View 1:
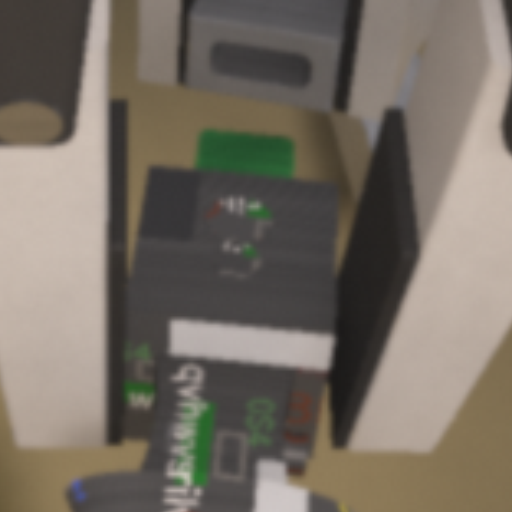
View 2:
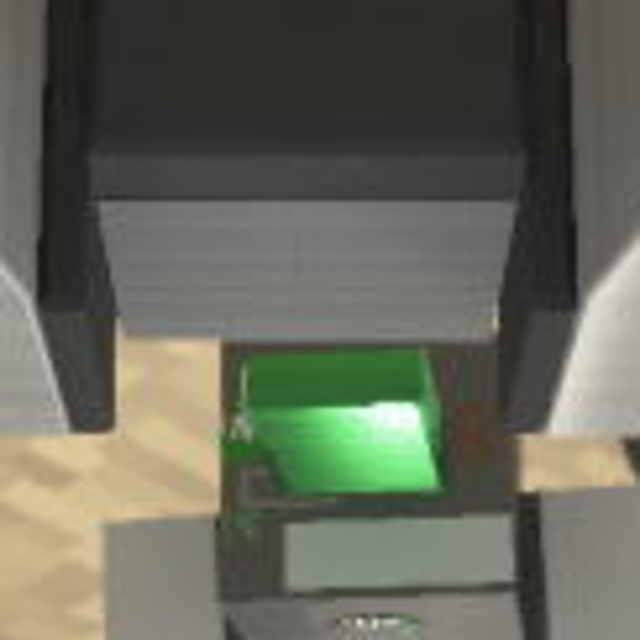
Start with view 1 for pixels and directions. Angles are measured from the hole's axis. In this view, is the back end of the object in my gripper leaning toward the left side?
No

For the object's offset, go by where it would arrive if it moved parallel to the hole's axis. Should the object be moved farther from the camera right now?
Yes

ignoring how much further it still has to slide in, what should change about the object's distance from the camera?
make it farther

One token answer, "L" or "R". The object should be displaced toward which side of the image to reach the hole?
L

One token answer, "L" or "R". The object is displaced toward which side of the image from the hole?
R

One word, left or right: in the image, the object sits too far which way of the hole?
right
